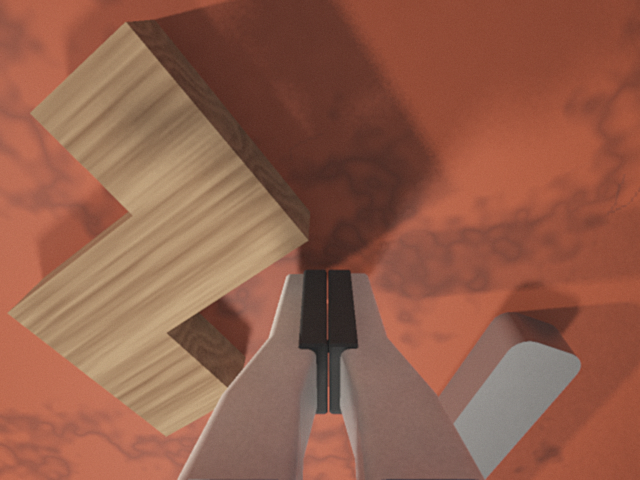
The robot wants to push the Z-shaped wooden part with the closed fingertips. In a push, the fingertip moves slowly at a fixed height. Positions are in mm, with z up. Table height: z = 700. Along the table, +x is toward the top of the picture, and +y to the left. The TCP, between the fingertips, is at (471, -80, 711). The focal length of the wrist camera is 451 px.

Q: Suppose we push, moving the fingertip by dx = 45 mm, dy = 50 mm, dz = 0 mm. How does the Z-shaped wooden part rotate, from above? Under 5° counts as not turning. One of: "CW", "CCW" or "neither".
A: CCW

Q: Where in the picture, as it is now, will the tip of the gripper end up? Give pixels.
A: (97, 126)

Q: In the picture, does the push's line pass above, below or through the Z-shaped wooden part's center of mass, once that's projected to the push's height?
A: Above it

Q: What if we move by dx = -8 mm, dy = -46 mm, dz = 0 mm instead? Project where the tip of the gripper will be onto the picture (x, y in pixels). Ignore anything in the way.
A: (499, 326)

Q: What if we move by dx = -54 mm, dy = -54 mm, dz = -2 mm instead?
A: (496, 437)

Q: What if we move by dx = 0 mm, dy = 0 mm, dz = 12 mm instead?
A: (327, 329)

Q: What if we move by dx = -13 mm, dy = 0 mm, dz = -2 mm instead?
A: (326, 334)
